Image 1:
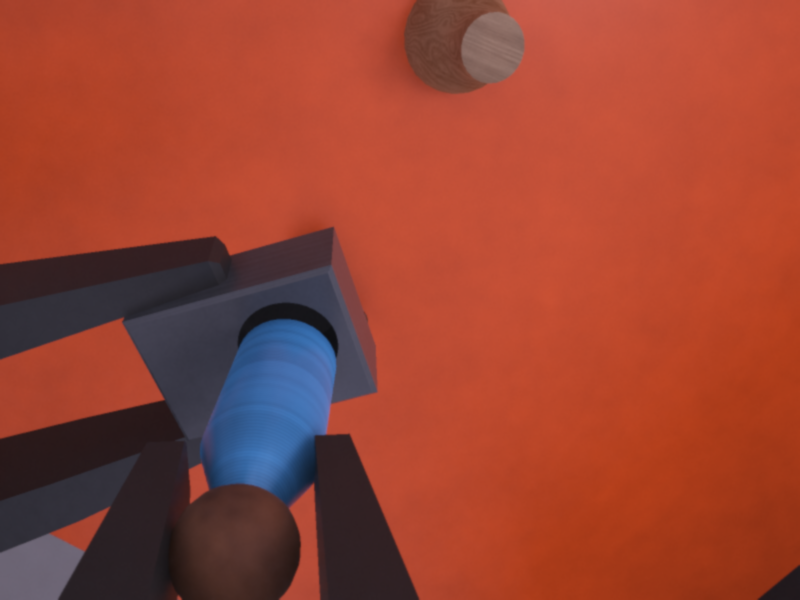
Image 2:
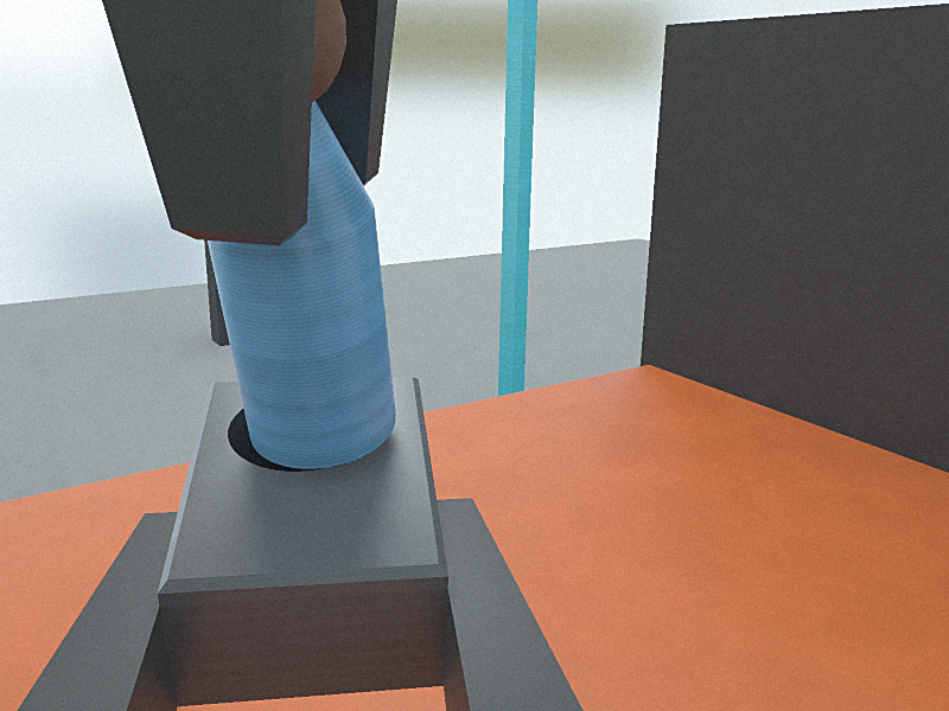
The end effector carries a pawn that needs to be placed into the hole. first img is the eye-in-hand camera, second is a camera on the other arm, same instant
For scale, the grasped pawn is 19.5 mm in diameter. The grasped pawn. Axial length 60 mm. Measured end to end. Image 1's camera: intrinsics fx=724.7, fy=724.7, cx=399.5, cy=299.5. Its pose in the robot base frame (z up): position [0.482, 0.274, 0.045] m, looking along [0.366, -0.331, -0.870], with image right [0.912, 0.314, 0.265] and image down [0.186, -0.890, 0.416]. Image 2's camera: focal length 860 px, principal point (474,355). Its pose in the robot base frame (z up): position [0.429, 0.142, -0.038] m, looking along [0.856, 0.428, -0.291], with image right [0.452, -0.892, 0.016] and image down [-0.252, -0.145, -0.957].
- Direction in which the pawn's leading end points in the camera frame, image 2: [0.04, 0.85, 0.53]
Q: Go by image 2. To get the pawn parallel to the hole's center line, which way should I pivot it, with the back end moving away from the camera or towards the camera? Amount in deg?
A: Away, 1°
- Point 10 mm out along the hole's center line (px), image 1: (283,375)
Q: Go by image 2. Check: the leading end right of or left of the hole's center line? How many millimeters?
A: Right, 3 mm
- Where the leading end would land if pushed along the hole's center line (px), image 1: (287,359)
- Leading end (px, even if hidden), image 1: (287,362)
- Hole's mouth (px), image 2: (302,427)
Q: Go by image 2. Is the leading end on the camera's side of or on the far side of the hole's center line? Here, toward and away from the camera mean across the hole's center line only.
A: Camera's side
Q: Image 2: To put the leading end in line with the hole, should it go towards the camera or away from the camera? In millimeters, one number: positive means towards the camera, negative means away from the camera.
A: -1
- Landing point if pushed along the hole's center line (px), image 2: (324,431)
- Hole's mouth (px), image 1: (288,346)
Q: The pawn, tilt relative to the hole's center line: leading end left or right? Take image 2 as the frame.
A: Right
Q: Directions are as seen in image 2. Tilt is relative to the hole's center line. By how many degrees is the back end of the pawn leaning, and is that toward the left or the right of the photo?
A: 5°, toward the left.
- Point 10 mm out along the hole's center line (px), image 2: (298,364)
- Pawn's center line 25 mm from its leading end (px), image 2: (297,257)
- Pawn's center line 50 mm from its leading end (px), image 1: (236,545)
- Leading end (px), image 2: (324,425)
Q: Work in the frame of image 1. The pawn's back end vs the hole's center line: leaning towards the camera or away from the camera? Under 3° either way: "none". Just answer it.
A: Towards
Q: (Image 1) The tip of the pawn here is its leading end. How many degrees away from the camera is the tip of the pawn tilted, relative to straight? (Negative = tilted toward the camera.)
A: 4°
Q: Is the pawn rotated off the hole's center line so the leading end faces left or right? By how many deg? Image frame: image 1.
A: Right, 4°
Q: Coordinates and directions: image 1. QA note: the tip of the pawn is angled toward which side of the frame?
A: Right
